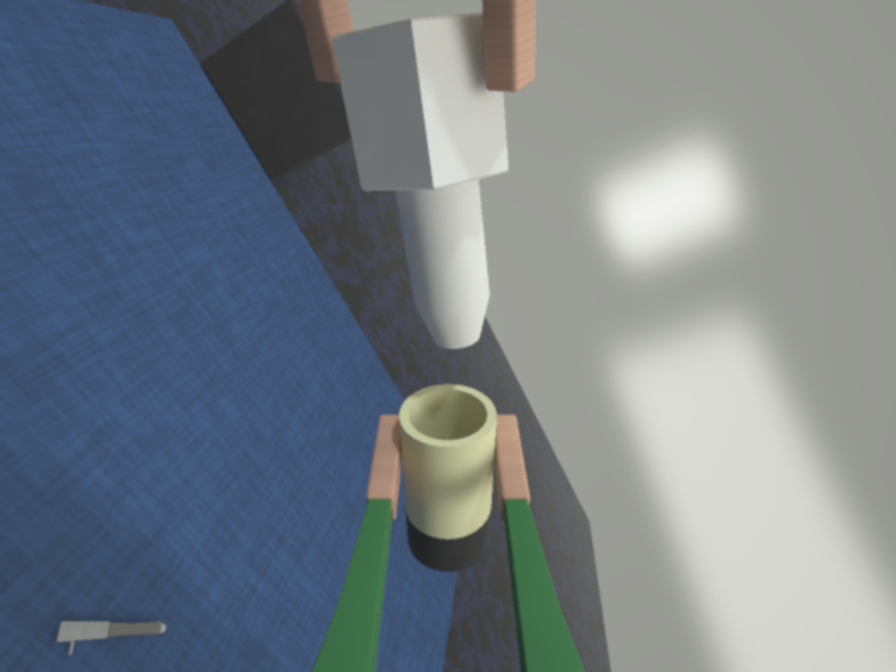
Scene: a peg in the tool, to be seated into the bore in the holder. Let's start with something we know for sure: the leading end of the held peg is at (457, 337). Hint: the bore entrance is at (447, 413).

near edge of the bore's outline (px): (447, 440)
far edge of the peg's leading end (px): (457, 327)
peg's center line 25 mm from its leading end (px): (445, 252)
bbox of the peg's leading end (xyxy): [435, 327, 479, 348]
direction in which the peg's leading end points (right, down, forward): [0.12, 0.88, 0.45]
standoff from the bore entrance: 17.4 mm
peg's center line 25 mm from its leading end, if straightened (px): (458, 253)
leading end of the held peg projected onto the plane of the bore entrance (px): (456, 387)
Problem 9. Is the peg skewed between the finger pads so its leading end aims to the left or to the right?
right
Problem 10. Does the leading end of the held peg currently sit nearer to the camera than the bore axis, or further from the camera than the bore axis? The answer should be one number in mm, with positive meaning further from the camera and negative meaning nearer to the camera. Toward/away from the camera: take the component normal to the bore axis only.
11.9
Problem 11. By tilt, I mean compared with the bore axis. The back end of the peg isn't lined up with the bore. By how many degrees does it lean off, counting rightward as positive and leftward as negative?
-7.2°
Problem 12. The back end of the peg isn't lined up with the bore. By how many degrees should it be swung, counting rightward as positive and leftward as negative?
+7.2°
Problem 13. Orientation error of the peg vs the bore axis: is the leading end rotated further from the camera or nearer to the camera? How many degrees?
3.3 degrees nearer
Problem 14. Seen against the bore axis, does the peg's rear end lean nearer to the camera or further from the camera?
further
